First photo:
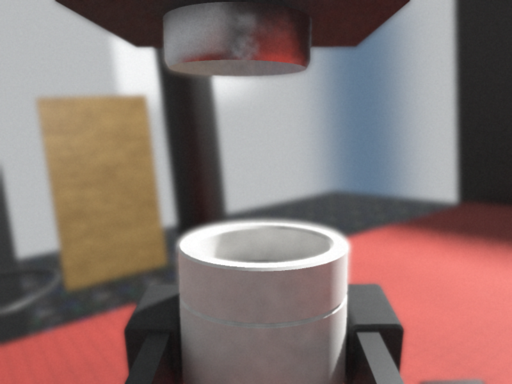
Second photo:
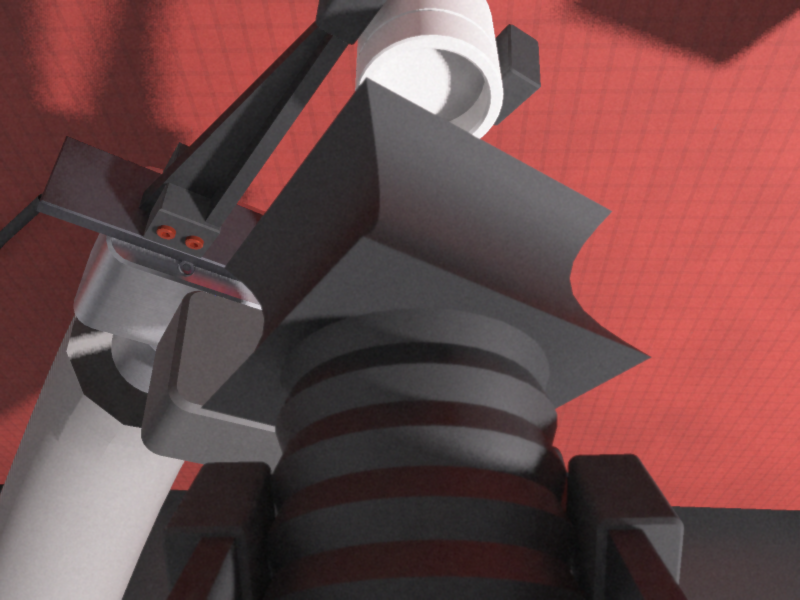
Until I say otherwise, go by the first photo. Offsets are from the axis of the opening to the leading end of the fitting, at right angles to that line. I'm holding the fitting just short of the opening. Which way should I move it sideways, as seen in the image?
Right.
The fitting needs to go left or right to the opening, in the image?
Right
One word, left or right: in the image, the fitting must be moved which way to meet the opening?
right
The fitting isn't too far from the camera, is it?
No, it isn't.
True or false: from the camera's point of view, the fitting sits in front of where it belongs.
True
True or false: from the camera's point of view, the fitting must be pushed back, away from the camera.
True
